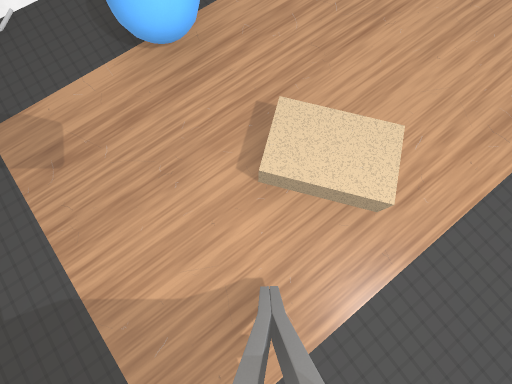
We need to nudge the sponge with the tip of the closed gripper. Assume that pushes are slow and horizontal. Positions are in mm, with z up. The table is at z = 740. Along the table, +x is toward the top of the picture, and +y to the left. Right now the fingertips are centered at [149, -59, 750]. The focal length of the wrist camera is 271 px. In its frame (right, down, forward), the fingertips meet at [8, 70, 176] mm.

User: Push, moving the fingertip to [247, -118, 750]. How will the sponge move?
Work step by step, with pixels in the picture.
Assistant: The push goes from [269, 299] to [345, 159].
In the picture, it goes mostly up.
The center of mass is at [328, 154].
The push's line passes right of the center of mass.
Pushing up, right of the center of mass, turns it counterclockwise.
Answer: It slides, and turns counterclockwise by about 25° (seen from above).

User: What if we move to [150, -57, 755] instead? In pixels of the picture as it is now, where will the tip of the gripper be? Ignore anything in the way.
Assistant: [265, 299]

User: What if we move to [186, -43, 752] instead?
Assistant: [243, 242]

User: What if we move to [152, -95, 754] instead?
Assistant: [325, 295]

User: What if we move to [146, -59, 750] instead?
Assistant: [269, 303]

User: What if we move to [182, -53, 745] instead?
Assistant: [259, 248]
